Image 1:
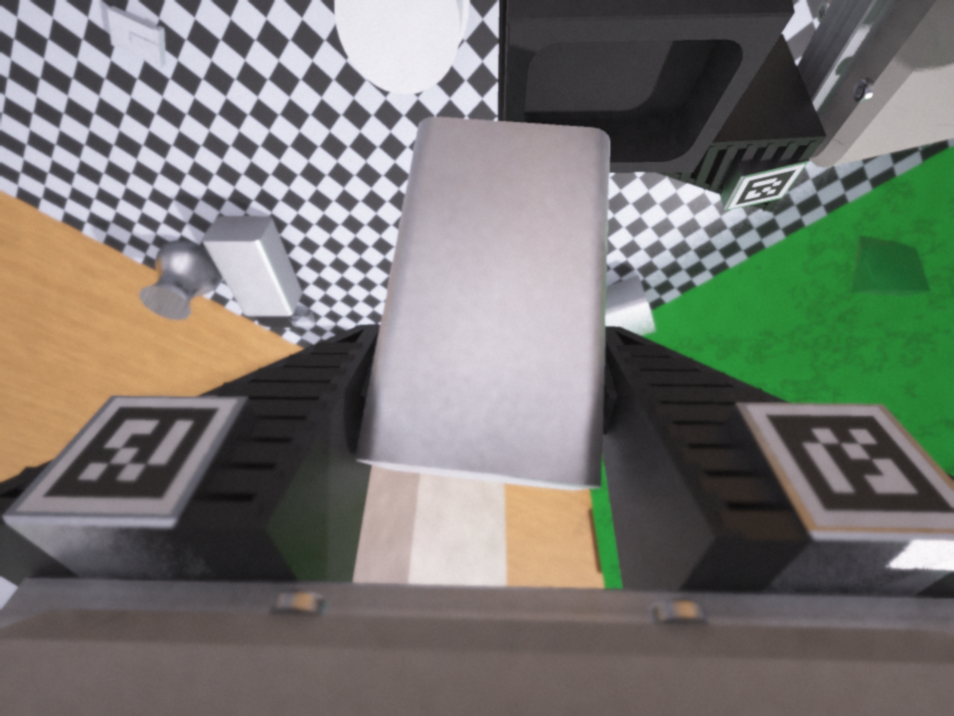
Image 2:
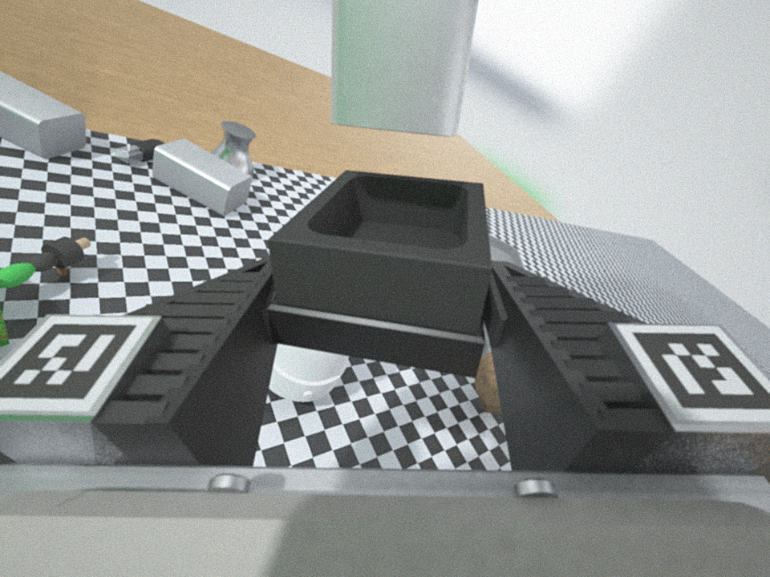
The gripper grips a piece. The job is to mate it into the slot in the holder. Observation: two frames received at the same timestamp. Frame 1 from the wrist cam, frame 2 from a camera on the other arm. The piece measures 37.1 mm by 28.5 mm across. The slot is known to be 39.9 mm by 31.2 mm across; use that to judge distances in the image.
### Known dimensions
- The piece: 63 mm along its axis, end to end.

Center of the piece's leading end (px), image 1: [509, 175]
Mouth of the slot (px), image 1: [618, 111]
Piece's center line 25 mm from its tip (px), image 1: [498, 279]
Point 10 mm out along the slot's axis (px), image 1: [621, 150]
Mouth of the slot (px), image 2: [398, 204]
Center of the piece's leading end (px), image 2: [402, 126]
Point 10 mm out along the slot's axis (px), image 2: [401, 158]
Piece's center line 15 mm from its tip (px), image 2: [408, 58]
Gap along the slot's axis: 12.9 mm
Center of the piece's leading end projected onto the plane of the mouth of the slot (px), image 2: [399, 175]
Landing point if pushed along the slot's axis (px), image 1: [509, 126]
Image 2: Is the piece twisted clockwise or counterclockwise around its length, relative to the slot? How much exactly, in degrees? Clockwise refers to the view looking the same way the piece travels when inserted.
0.6 deg clockwise
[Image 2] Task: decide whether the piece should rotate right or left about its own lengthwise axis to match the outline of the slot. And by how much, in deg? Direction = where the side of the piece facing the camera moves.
0.6 deg right
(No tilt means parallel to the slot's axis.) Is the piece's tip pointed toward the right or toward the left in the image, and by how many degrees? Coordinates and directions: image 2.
Toward the left, 2.3°
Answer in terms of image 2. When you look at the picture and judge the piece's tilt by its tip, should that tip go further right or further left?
The tip should go further right.
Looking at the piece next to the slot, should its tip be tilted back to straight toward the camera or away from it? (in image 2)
Its tip should be tilted back away from the camera.
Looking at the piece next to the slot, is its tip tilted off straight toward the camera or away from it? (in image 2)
Its tip is tilted off toward the camera.
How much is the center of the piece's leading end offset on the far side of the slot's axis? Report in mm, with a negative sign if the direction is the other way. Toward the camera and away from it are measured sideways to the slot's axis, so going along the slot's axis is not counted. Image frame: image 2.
23.3
